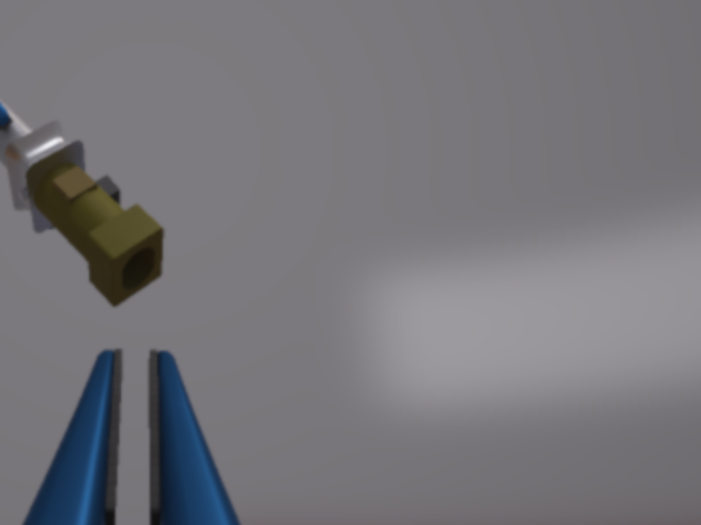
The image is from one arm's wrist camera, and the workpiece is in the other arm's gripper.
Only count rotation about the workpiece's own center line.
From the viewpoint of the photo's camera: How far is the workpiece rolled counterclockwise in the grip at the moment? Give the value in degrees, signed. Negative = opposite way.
-11
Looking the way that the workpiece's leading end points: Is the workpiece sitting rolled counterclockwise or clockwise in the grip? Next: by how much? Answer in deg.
Counterclockwise, 11°
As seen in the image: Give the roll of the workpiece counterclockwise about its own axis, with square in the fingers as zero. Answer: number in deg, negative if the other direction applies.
-11
